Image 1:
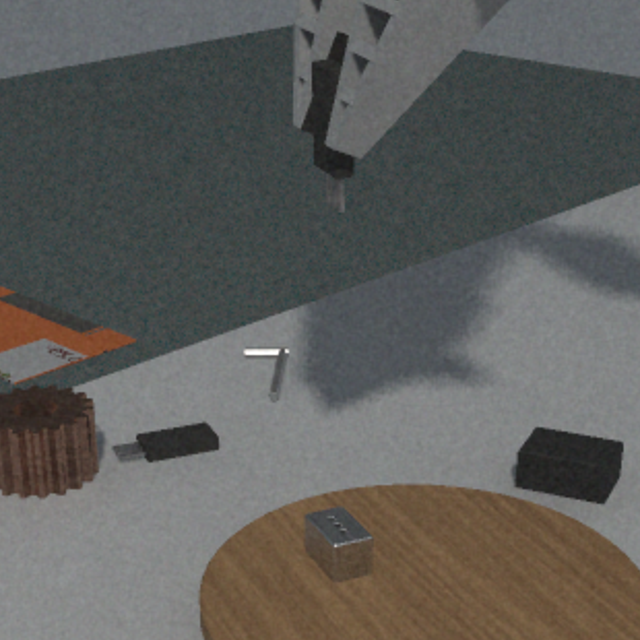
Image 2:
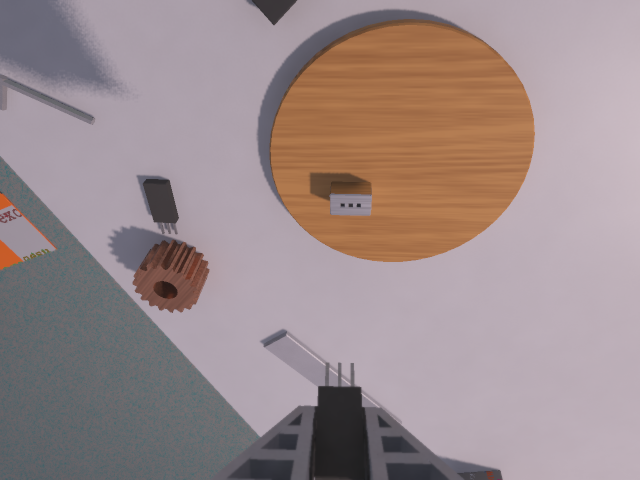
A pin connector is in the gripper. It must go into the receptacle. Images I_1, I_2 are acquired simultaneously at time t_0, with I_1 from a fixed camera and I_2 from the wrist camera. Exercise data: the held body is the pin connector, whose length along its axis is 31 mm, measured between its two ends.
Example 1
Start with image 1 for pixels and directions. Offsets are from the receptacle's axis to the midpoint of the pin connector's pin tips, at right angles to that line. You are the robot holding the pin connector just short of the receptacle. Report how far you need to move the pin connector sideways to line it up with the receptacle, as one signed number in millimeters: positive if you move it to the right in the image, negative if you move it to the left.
+1.6 mm
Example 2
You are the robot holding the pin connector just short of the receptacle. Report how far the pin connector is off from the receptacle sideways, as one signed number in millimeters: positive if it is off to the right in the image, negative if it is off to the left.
-1.6 mm
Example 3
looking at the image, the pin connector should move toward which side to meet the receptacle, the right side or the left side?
the right side
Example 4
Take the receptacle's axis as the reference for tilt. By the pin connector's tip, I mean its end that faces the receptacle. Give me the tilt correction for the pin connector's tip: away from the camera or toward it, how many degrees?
Toward the camera, 3.1°
